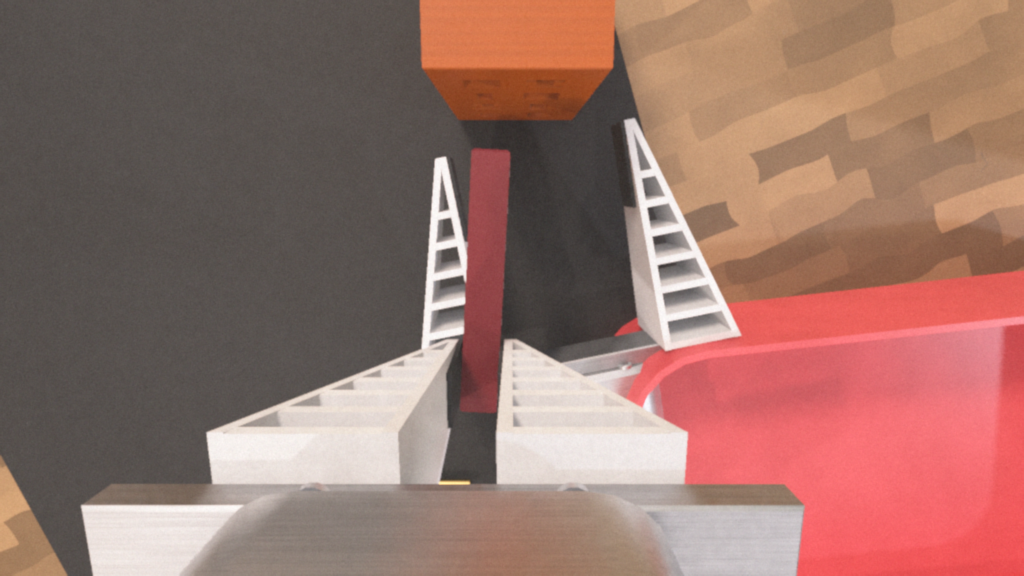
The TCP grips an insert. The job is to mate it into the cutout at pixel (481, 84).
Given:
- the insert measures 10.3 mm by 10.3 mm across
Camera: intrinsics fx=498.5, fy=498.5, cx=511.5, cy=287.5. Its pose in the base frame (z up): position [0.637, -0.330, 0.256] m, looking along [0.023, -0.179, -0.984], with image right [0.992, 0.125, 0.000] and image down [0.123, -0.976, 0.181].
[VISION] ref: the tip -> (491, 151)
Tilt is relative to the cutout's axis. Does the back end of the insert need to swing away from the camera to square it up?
Yes
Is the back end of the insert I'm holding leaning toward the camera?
Yes.
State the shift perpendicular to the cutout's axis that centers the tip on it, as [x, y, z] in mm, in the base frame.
[-3.0, -0.4, -6.0]
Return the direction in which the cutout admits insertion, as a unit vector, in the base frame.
[-0.13, 0.99, 0.00]
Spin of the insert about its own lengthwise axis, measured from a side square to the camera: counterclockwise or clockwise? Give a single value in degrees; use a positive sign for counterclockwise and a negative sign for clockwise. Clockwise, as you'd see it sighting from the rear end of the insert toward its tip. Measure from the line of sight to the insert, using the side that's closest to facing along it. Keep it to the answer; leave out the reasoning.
+3
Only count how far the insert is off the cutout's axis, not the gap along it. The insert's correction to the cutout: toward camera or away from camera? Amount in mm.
Away from camera, 6.2 mm.
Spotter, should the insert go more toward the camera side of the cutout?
No
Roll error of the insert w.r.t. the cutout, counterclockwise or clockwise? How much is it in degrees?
0°
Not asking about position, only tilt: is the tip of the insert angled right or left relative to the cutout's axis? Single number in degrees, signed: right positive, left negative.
+3
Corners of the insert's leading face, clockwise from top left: (474, 148), (507, 150), (507, 155), (476, 153)
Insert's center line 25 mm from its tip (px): (487, 242)
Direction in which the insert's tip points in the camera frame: [0.06, -0.99, -0.12]
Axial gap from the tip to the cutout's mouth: 19.0 mm
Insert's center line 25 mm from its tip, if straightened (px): (492, 242)
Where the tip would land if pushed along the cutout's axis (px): (491, 79)
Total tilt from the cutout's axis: 5°
